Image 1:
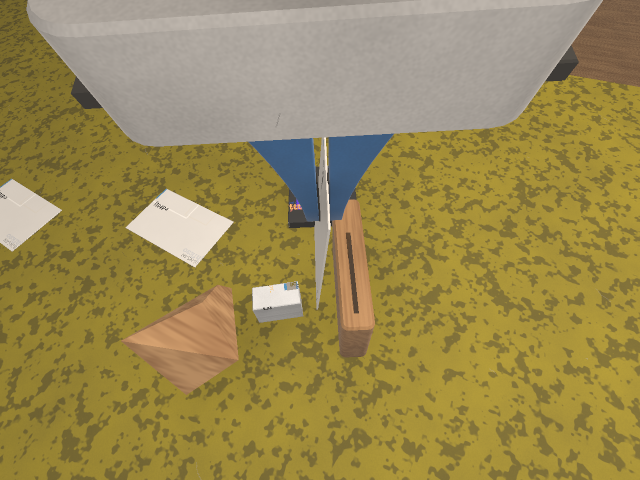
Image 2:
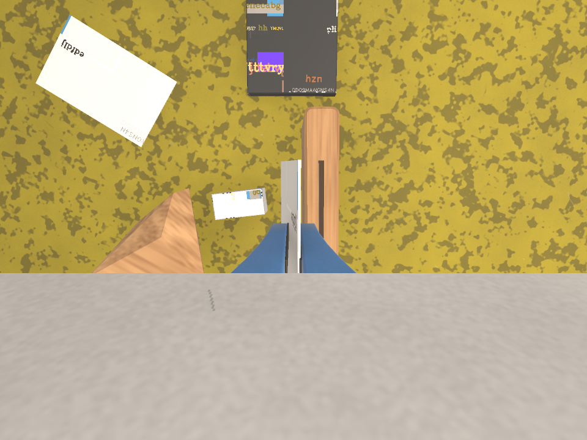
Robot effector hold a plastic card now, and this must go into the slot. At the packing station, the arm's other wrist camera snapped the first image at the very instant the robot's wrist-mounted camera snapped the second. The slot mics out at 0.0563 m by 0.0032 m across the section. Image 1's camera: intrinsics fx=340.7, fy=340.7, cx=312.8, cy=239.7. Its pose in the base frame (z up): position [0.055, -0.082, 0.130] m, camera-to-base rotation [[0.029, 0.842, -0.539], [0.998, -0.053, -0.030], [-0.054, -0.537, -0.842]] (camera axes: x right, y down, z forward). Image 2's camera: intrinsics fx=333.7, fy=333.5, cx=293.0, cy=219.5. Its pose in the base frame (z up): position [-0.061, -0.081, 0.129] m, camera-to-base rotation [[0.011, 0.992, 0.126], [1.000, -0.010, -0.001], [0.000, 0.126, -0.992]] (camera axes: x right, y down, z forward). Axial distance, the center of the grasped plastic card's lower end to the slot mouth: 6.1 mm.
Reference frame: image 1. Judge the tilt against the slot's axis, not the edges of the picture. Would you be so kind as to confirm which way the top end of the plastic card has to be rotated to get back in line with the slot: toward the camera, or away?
Away
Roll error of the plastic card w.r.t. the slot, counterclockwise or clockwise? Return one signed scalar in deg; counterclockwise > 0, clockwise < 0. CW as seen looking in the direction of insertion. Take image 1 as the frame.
-1
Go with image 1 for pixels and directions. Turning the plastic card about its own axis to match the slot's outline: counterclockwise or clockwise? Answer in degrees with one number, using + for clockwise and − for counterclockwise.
-1
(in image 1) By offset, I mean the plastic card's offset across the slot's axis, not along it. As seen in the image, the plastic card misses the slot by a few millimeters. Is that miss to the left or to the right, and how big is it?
To the left, 21.9 mm
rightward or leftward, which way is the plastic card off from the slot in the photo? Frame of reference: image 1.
leftward
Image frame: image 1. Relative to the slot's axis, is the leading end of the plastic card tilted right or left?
Left
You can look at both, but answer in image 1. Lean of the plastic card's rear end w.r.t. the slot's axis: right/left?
Right
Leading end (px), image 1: (316, 266)
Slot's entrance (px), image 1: (351, 270)
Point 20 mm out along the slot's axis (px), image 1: (353, 254)
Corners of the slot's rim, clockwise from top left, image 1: (345, 232), (350, 232), (359, 313), (353, 313)
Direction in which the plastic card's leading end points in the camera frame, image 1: [-0.04, 0.50, 0.86]
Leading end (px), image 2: (281, 211)
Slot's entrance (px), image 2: (321, 210)
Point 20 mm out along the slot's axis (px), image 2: (324, 214)
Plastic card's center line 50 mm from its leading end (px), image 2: (289, 229)
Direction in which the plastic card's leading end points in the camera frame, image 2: [-0.09, -0.17, 0.98]
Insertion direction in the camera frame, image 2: [0.00, -0.13, 0.99]
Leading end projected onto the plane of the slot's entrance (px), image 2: (282, 210)
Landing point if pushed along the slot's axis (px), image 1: (316, 271)
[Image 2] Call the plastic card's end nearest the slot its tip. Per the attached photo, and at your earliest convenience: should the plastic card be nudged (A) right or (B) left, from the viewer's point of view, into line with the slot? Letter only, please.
A
